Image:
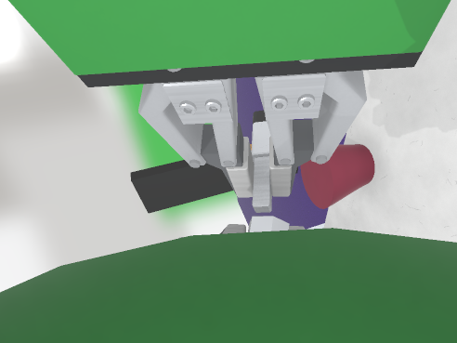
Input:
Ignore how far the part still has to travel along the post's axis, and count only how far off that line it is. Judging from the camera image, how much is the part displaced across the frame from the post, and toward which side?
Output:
3.7 mm toward the right
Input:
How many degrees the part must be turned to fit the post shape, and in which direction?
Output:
10° clockwise
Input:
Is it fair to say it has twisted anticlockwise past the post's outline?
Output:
Yes
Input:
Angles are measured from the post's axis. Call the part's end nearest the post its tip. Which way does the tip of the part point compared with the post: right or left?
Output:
Right
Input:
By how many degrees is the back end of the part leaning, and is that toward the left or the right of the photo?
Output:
7°, toward the left.
